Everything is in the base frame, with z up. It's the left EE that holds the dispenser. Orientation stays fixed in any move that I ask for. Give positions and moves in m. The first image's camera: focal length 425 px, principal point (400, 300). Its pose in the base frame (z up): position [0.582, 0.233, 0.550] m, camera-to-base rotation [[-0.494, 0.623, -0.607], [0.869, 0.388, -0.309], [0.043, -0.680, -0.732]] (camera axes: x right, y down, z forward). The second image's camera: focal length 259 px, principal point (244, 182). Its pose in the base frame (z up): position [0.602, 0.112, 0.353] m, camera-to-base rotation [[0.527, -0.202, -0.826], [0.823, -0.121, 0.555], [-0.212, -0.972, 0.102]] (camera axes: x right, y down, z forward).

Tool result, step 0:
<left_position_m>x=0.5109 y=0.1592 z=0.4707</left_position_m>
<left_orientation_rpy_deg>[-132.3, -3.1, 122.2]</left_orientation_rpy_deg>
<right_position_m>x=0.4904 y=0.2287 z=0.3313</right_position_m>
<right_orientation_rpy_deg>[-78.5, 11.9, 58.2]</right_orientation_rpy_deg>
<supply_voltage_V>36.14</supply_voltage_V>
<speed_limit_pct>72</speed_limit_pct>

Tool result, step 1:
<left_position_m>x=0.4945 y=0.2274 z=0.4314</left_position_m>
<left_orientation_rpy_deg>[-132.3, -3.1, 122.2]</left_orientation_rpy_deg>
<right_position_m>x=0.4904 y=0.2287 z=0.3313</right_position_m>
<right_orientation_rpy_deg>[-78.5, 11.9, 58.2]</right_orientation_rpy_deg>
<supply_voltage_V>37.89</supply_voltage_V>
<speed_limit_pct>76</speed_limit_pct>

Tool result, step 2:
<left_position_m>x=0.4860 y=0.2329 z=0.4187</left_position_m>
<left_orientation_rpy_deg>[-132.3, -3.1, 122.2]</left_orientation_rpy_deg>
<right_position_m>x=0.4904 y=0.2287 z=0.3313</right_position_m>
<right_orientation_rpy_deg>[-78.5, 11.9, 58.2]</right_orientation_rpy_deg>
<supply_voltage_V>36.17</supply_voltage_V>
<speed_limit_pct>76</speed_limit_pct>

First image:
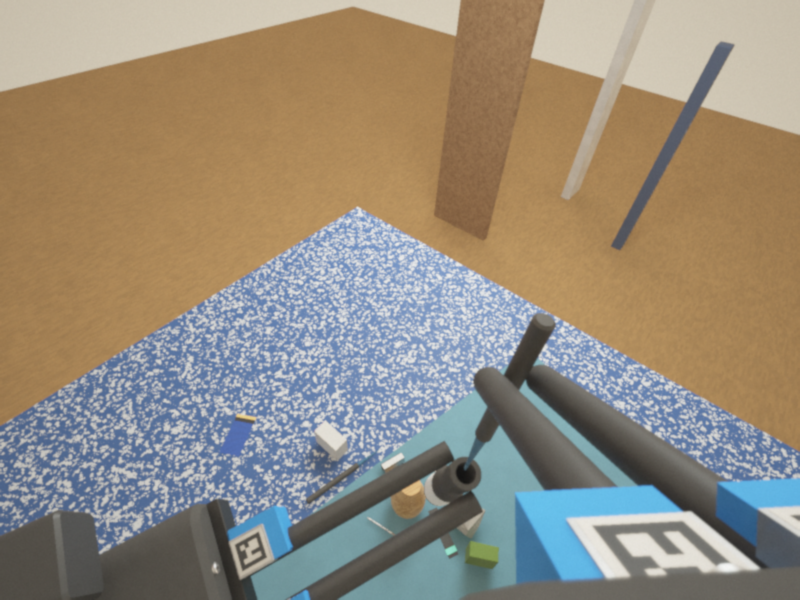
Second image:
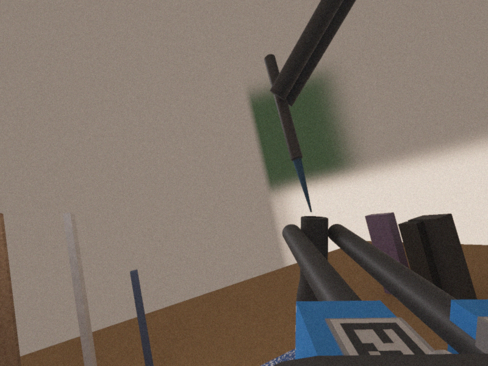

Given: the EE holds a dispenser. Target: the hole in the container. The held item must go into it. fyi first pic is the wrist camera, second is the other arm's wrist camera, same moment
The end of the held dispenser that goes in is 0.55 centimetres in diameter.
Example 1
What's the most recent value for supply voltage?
36.17 V
